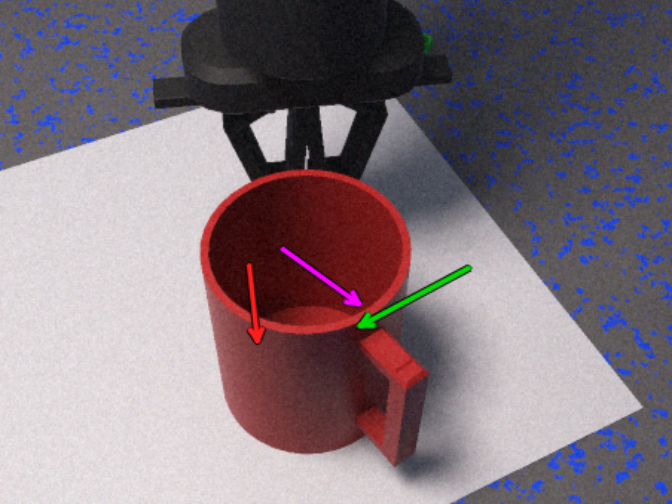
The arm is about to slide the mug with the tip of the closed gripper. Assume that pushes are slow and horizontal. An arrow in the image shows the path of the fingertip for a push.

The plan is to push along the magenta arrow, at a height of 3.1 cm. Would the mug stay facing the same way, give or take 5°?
No
